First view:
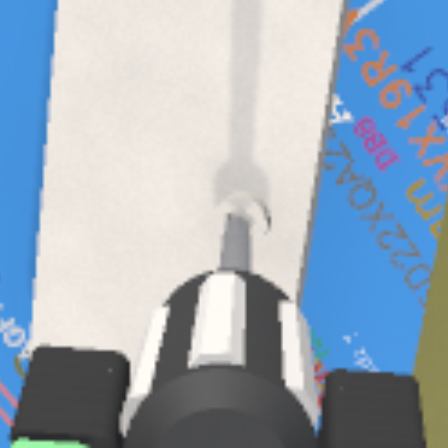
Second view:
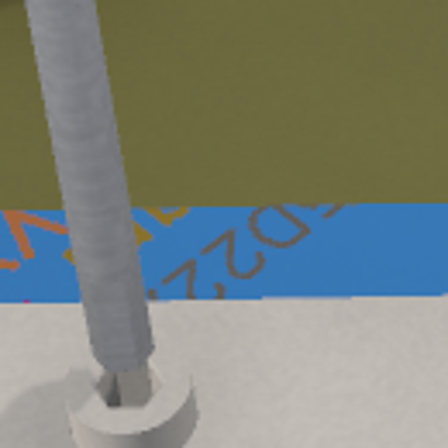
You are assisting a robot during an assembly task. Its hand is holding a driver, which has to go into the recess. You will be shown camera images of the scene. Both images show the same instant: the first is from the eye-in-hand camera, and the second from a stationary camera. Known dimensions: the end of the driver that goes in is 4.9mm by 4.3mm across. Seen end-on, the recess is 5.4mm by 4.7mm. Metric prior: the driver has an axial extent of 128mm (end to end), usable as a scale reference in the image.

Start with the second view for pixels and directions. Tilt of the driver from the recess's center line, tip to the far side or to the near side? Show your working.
If it were straight, the driver would be seen about 39° from end-on
It's seen about 47° from end-on
Its tail end leans 47 - 39 = 8° to the far side, so its tip points to the near side
Answer: near side
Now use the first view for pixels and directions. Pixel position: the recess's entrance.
(239, 224)
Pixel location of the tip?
(237, 228)
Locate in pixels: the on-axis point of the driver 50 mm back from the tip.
(233, 291)
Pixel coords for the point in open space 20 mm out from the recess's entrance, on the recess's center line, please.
(221, 247)
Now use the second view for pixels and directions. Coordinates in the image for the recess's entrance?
(128, 382)
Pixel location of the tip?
(124, 355)
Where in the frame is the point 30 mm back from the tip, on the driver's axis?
(71, 64)
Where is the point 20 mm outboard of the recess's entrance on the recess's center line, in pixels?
(100, 221)
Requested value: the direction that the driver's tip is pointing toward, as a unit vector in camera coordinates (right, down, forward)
[0.04, 0.80, 0.60]
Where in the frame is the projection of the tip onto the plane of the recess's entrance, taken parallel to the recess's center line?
(128, 380)
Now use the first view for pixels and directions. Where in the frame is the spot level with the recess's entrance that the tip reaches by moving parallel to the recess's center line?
(240, 224)
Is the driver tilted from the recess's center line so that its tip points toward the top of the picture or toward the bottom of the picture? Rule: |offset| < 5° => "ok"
ok
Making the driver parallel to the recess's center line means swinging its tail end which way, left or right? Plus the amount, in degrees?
left, 8°
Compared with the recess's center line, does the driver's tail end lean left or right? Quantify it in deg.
right, 8°
